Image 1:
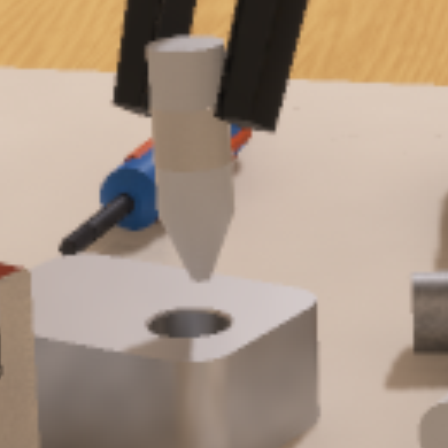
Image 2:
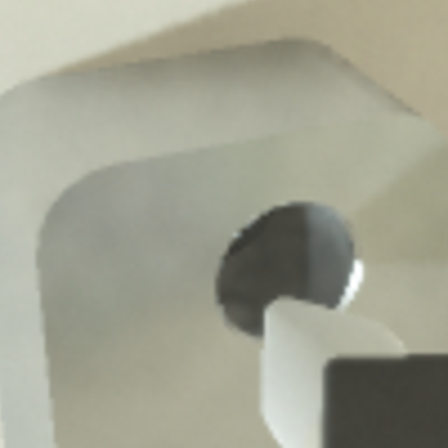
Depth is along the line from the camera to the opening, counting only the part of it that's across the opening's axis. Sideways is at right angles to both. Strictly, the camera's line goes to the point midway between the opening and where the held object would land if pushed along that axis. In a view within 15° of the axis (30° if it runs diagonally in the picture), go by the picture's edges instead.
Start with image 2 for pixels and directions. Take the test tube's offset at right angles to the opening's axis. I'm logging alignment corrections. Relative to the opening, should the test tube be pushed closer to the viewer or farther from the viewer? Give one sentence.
It should be pushed farther from the viewer.
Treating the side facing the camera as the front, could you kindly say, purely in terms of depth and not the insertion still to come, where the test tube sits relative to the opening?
In front of it
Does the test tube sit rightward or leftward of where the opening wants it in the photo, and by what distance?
Leftward, 3 mm
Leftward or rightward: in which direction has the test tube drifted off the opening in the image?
Leftward
